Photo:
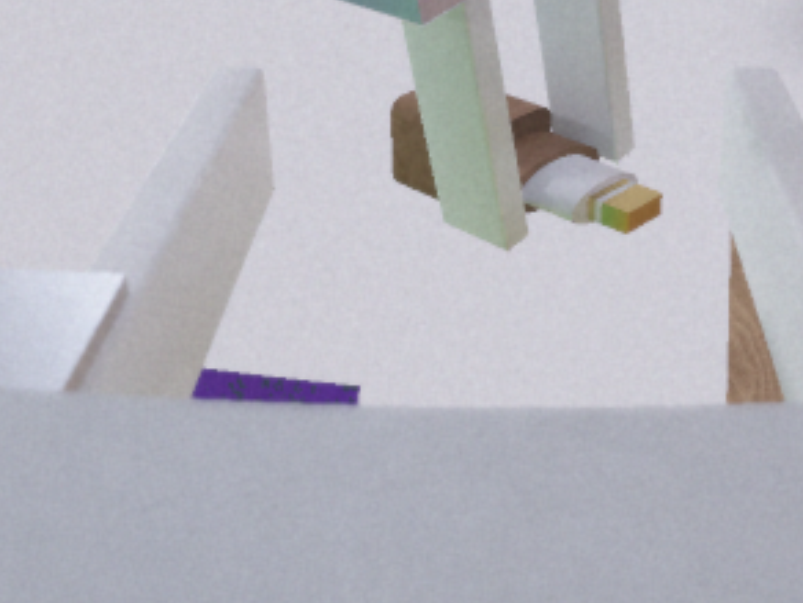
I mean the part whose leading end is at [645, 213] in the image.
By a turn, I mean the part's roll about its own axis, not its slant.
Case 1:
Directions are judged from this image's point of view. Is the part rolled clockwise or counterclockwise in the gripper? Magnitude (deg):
Clockwise, 13°

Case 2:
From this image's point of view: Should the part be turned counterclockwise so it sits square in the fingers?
Yes
